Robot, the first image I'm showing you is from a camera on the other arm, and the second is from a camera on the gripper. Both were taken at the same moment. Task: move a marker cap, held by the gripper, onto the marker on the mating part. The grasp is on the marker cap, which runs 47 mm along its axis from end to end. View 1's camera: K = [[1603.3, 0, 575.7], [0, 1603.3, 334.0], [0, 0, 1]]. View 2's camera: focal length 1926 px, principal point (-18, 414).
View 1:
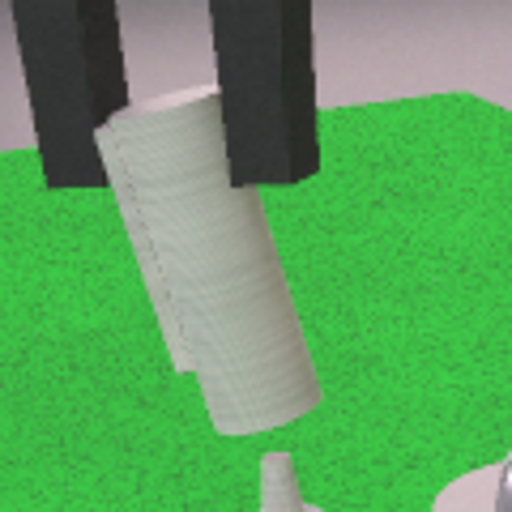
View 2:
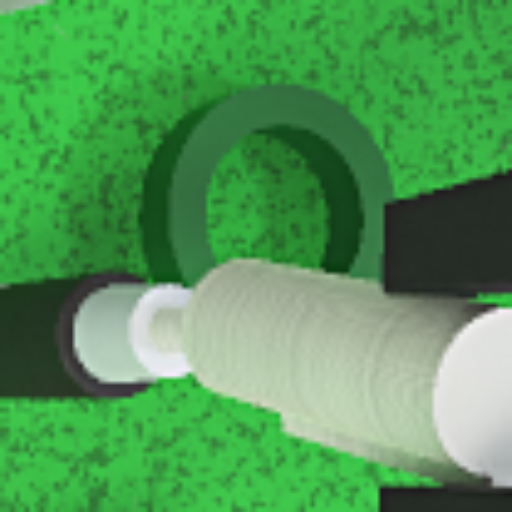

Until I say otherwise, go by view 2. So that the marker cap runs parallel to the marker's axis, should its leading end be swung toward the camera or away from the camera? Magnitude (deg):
2° away
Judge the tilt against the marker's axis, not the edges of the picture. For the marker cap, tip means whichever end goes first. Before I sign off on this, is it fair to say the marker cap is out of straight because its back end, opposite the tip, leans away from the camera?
Yes
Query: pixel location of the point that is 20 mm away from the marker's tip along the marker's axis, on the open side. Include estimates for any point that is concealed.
(297, 322)
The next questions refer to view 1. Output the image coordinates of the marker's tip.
(276, 456)
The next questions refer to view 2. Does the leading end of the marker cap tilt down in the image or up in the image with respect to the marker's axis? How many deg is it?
10° up
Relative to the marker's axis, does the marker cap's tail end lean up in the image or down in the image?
down
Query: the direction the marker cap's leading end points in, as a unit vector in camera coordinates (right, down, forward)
[-0.41, -0.17, 0.89]
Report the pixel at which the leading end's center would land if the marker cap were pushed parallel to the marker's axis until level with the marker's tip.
(210, 329)
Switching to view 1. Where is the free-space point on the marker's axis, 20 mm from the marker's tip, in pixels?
(258, 328)
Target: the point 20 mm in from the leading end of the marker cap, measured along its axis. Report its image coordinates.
(227, 285)
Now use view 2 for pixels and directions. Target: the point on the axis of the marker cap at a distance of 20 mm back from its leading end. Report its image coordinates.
(338, 351)
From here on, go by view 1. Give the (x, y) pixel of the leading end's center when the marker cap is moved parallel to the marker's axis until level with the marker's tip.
(275, 456)
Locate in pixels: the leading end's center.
(269, 412)
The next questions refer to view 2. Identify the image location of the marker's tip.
(210, 328)
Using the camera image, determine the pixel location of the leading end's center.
(239, 327)
